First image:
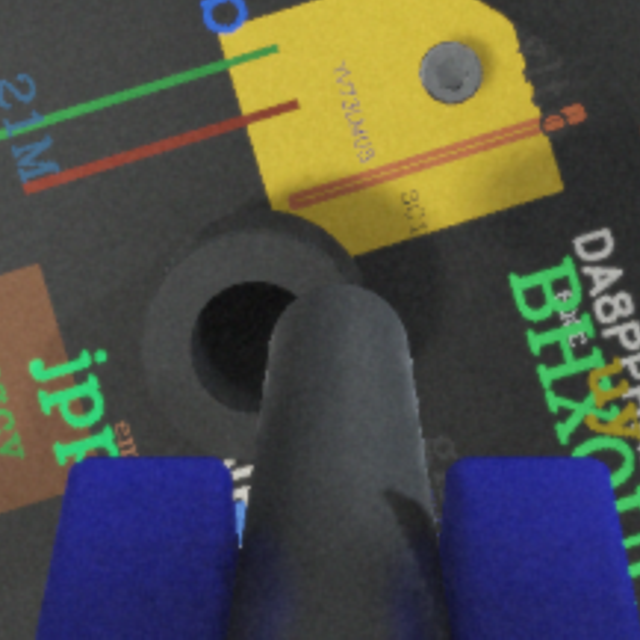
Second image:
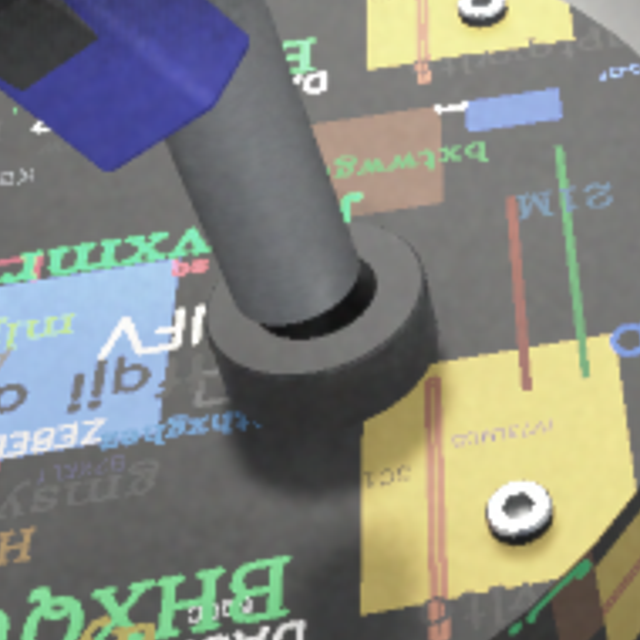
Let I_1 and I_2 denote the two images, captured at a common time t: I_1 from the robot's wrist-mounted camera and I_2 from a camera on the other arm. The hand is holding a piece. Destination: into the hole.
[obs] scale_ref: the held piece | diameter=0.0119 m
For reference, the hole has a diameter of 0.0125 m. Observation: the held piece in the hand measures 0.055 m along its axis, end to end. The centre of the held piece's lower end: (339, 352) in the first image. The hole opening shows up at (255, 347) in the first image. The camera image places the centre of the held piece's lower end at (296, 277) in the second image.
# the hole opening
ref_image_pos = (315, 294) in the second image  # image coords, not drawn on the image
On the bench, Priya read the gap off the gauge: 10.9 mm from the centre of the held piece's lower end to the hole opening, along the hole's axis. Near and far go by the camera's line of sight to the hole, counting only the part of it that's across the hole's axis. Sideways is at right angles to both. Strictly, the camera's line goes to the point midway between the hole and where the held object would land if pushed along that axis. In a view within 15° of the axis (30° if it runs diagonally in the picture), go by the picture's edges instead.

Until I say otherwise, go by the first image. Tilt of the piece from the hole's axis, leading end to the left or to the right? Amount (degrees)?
1 degree left
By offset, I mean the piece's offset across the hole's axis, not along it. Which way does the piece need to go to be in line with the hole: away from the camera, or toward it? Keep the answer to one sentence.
It needs to go away from the camera.
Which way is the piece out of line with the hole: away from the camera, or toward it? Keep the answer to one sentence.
It is out of line toward the camera.
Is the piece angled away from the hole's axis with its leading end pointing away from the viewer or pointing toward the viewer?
Toward
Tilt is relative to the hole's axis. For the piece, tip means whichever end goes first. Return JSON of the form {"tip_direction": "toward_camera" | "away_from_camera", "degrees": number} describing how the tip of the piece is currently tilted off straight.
{"tip_direction": "toward_camera", "degrees": 4}
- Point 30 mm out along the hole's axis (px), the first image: (219, 499)
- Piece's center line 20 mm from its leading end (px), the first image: (339, 475)
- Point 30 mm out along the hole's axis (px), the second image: (247, 65)
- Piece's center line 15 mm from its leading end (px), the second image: (250, 160)
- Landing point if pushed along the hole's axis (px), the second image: (320, 355)
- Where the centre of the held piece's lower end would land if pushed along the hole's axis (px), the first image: (340, 312)
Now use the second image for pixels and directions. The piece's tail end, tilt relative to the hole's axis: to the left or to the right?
Left
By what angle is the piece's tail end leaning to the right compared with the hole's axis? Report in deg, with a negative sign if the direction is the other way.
-3
